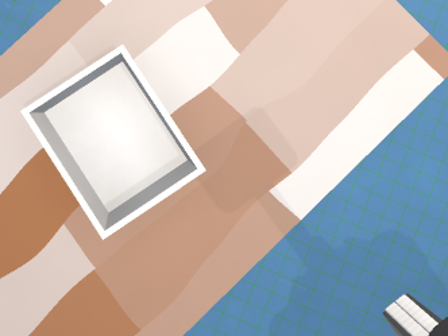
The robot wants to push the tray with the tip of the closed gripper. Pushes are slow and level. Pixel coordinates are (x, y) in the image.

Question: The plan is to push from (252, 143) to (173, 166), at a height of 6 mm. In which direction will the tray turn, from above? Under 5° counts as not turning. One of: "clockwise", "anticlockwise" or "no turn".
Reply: clockwise

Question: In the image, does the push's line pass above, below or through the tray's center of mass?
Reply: Below it

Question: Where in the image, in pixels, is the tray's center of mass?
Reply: (114, 137)

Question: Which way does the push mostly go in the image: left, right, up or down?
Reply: left
